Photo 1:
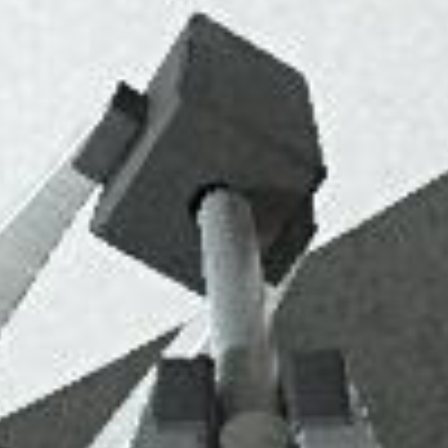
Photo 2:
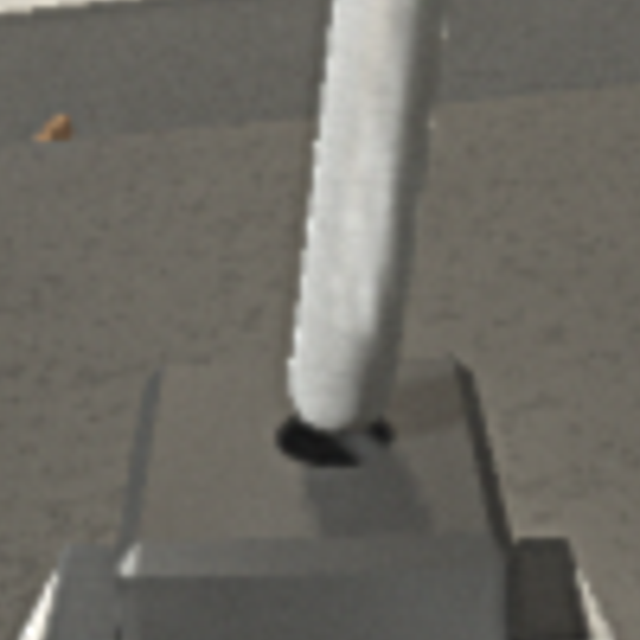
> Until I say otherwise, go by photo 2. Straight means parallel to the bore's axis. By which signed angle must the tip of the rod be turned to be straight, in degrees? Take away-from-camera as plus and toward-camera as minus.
-3.3°
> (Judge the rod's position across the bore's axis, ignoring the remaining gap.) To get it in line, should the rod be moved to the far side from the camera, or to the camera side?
To the camera side, 2 mm.
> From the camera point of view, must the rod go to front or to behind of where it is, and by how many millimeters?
To front, 2 mm
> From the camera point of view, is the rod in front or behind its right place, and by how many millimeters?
Behind, 2 mm
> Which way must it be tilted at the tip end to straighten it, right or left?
right
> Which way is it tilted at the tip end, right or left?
left
